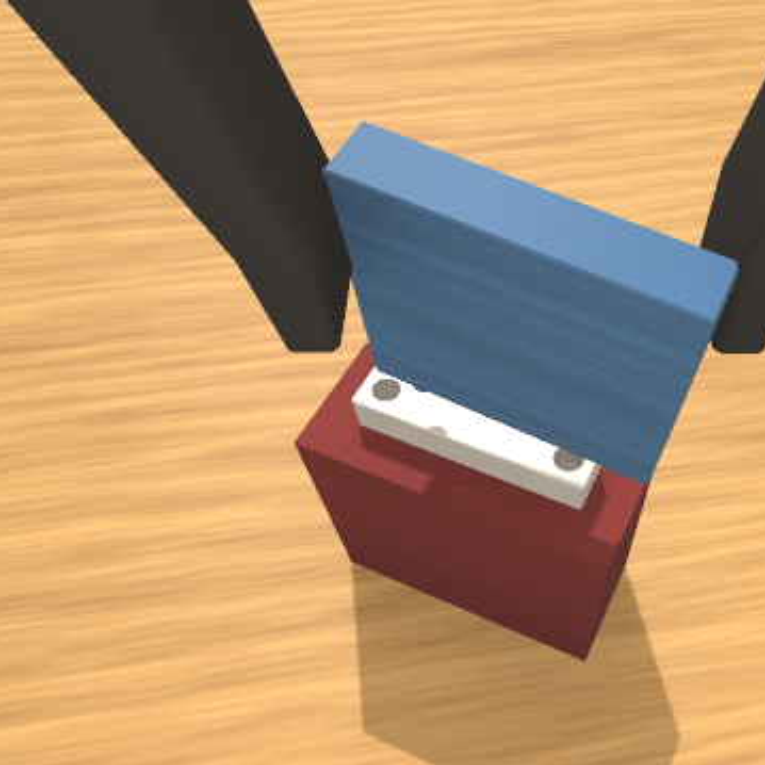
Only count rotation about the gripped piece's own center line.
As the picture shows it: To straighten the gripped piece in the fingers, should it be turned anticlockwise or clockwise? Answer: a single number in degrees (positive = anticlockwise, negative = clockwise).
25
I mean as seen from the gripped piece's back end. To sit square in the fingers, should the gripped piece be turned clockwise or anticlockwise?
Anticlockwise
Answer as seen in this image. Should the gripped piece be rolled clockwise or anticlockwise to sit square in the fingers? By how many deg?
25° anticlockwise
